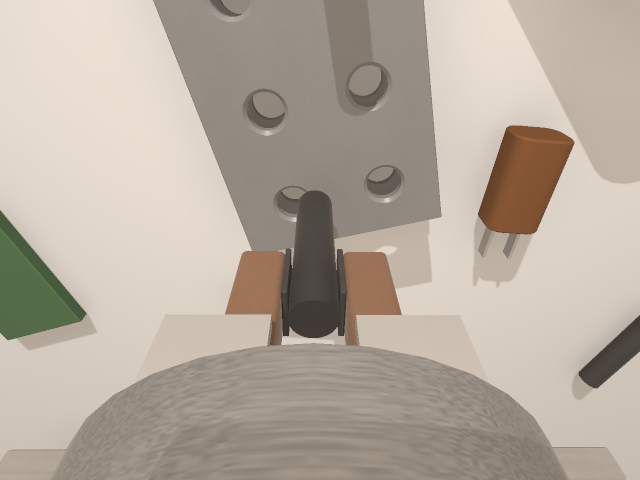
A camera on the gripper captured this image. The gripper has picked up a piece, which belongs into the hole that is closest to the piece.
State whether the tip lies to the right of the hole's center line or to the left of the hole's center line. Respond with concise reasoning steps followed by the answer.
Tip at (314, 205), hole at (293, 204)
Gap along the axis ≈ 8.2 mm
Pushed straight in, it lands at (314, 196)
Its miss has a component of 21.1 px right
Scale that way ≈ 2.47 px/mm
Offset = 21.1 / 2.47 = 8.5 mm
Answer: right

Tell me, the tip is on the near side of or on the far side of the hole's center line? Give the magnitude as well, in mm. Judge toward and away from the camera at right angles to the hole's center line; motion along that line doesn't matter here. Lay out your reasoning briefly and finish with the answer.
Tip at (314, 205), hole at (293, 204)
Gap along the axis ≈ 8.2 mm
Pushed straight in, it lands at (314, 196)
Its miss has a component of 9.0 px to the near side
Scale that way ≈ 2.23 px/mm
Offset = 9.0 / 2.23 = 4.0 mm
Answer: near side, 4.0 mm

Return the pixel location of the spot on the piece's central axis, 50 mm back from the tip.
(314, 288)

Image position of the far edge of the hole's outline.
(292, 218)

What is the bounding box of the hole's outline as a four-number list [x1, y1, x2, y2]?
[276, 188, 310, 218]

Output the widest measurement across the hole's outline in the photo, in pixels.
34 px

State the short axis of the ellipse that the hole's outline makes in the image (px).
30 px

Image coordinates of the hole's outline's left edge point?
(276, 203)

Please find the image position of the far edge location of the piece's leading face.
(313, 220)

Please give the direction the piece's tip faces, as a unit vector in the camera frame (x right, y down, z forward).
[-0.01, -0.55, 0.84]

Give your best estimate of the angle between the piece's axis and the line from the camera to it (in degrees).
27°

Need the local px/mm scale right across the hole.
2.5

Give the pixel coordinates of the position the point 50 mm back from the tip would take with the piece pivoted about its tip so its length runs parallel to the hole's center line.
(314, 287)
